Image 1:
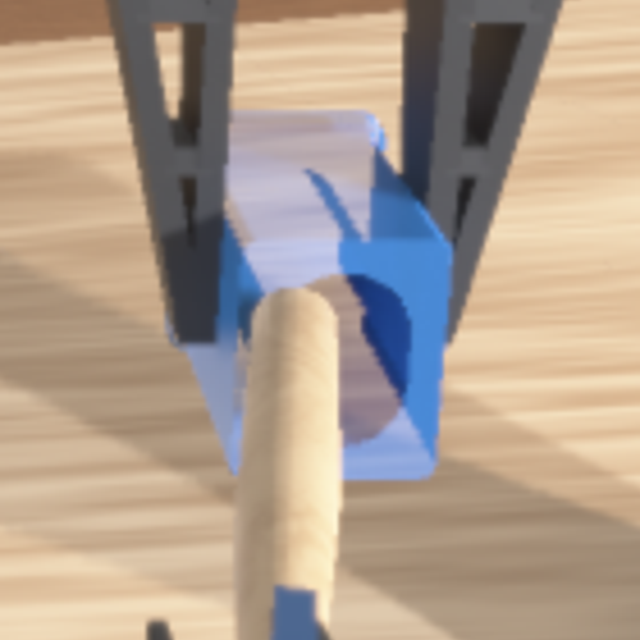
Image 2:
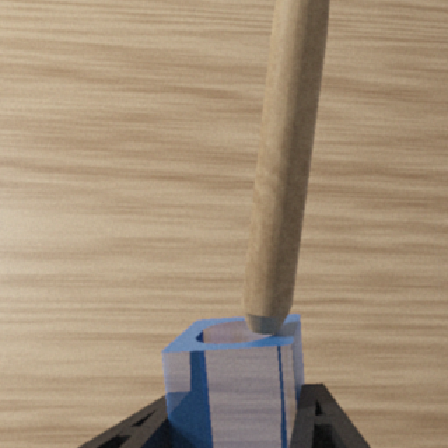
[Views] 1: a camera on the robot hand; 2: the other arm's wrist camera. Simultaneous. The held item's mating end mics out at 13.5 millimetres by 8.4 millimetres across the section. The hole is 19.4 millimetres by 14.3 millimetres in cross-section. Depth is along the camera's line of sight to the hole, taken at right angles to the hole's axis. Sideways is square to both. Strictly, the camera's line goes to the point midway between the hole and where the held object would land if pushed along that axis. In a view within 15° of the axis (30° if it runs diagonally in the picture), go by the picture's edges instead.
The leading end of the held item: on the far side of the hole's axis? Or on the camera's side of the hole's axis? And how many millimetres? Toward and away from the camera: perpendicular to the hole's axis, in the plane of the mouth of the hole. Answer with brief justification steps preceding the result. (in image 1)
Image 1: leading end at [292, 339], hole at [339, 361]
Image 2: leading end at [264, 327], hole at [238, 330]
Let g be the gap along the axis, d the offset away from image 1's camera, and s the offset to the right in image 1
s ≈ -3.3 mm
In image 1 it looks -4.0 mm out along the axis: 0.44 g + 0.9 d + 0.01 s = -4.0
In image 2 it looks 0.2 mm out along the axis: 0.98 g + 0.2 d - 0.06 s = 0.2
Solving: g = 1.0 mm, d = -4.9 mm
Answer: 4.9 mm to the camera's side

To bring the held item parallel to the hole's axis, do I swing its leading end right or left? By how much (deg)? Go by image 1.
8 deg left

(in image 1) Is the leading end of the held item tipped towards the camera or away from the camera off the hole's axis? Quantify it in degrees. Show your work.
Leading end at [292, 339]
50 mm back along its center line: [286, 520]
If it were straight, that would be at [406, 576]
The difference has a component of 93.1 px towards the camera
At about 10.95 px/mm, that's 93.1 / 10.95 = 8.5 mm
Its tail end leans asin(8.5 / 50) = 10° that way, so its leading end points away from the camera
Answer: 10 deg away

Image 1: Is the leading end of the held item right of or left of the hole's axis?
Left

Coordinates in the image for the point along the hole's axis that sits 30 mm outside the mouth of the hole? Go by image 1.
[407, 493]

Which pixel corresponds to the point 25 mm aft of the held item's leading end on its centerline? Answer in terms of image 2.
[281, 186]

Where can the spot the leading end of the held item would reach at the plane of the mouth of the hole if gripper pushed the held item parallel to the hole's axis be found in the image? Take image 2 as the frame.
[265, 332]

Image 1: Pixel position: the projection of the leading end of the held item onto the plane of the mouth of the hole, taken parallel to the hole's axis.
[290, 336]
